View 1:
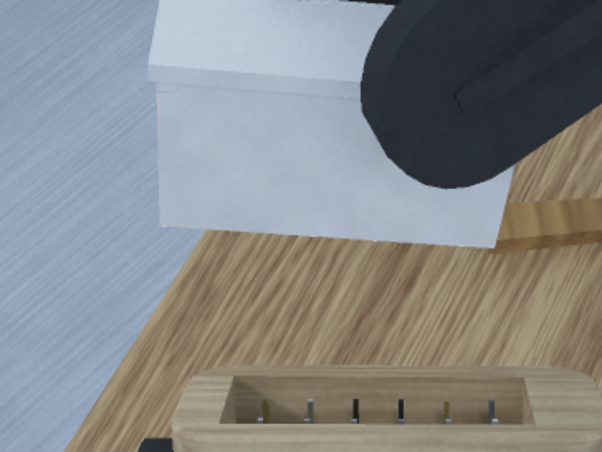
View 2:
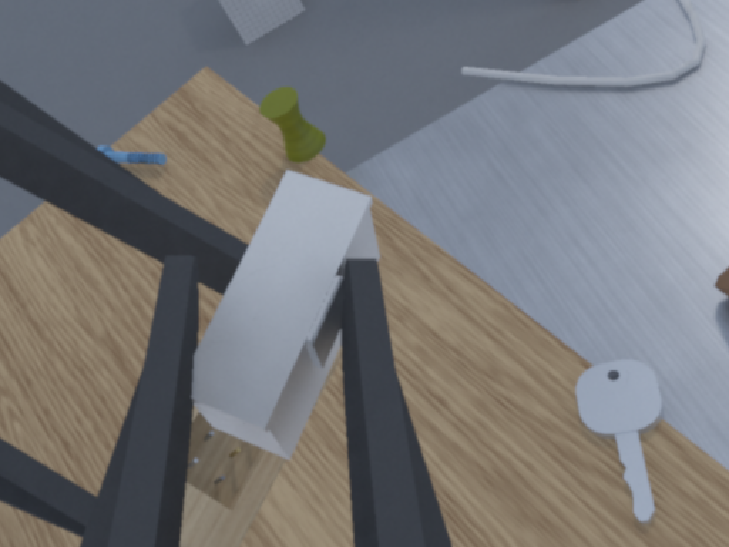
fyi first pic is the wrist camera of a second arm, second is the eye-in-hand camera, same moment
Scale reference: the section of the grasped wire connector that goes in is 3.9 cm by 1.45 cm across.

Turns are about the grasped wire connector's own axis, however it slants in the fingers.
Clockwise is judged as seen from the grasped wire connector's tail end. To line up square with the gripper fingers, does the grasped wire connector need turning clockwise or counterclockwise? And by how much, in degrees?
counterclockwise, 24 deg
